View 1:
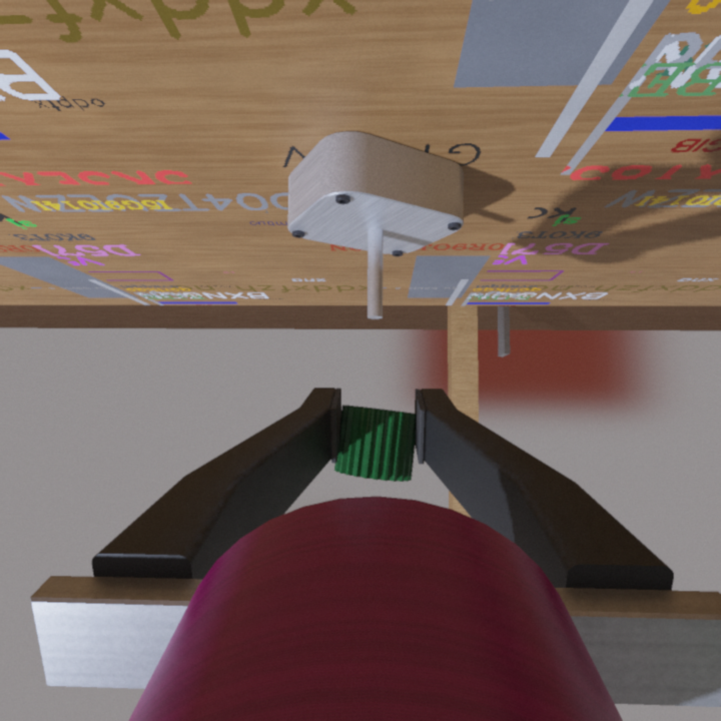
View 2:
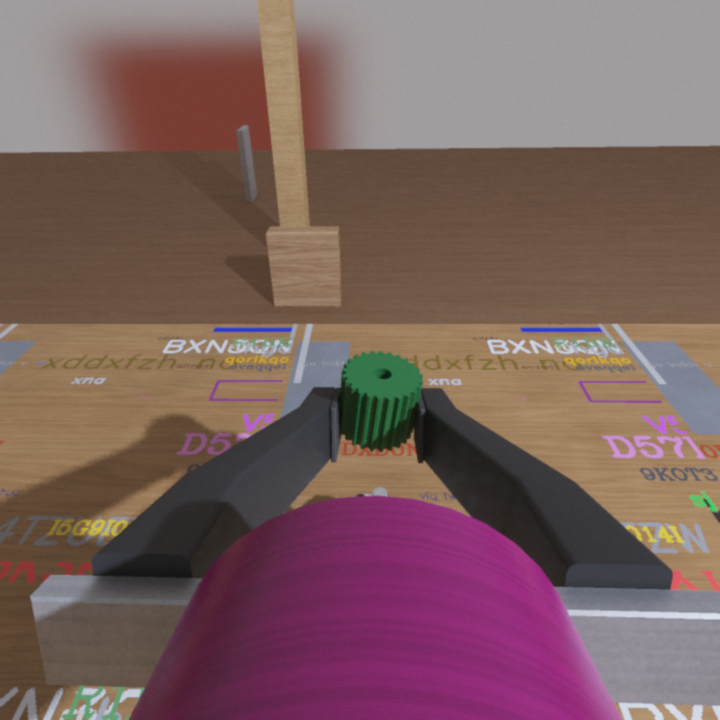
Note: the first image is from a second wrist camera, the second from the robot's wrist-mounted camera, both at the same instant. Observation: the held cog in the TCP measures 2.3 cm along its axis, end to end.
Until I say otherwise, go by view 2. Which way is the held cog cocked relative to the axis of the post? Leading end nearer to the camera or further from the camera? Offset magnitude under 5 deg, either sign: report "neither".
neither
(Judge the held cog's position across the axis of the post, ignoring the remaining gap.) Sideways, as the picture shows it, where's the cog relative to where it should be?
Too far left
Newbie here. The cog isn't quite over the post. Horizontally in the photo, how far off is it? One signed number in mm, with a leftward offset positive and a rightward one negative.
+2 mm
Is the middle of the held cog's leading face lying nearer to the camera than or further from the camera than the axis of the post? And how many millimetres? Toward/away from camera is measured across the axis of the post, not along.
further, 3 mm
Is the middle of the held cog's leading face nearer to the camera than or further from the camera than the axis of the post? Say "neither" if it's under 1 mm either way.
further
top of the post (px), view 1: [374, 317]
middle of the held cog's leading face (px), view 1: [380, 409]
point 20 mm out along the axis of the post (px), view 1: [374, 373]
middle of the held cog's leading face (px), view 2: [374, 424]
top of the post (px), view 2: [380, 492]
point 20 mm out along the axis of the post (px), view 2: [380, 455]
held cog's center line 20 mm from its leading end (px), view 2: [381, 380]
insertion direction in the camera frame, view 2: [0.01, 0.83, 0.55]
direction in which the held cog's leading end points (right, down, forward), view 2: [-0.10, 0.82, 0.57]
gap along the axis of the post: 32 mm
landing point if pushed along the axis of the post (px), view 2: [374, 487]
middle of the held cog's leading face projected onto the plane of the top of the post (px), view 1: [381, 318]
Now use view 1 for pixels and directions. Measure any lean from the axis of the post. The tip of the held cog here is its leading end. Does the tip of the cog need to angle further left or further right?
Further left
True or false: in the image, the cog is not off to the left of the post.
True
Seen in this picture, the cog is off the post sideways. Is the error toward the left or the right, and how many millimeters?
Toward the right, 2 mm
